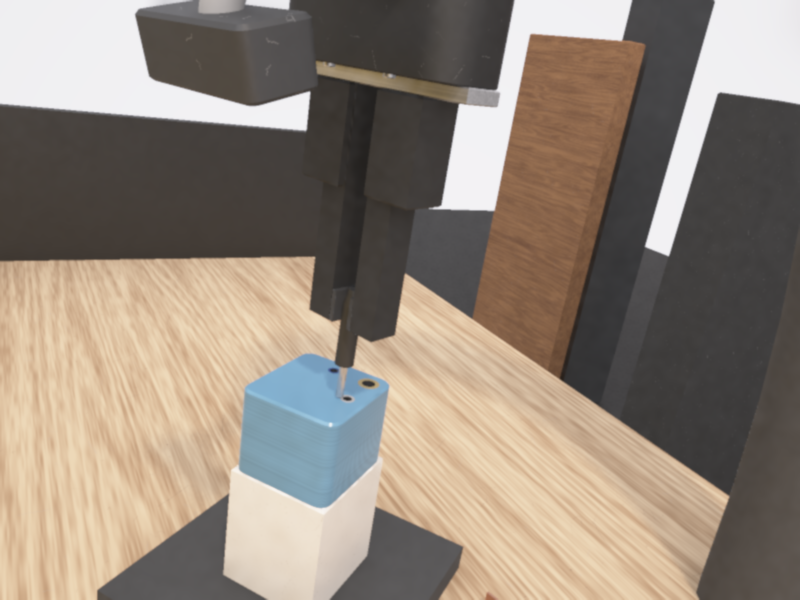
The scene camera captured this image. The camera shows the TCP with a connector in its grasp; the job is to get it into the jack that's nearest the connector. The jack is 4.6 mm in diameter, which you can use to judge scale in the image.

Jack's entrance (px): (347, 398)
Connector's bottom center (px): (339, 396)
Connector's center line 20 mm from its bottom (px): (344, 359)
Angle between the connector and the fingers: 1°
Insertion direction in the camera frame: [-0.15, 0.93, 0.34]
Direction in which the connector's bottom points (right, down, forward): [-0.16, 0.93, 0.34]
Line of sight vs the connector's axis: 61°
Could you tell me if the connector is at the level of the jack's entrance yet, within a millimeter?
Yes
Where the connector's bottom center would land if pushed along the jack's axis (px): (339, 397)
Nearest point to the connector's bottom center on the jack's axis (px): (347, 397)
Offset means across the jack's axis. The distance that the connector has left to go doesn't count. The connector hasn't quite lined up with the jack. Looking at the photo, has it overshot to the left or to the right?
It has overshot to the left.
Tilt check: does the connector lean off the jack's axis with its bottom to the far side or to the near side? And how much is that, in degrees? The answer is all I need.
0°
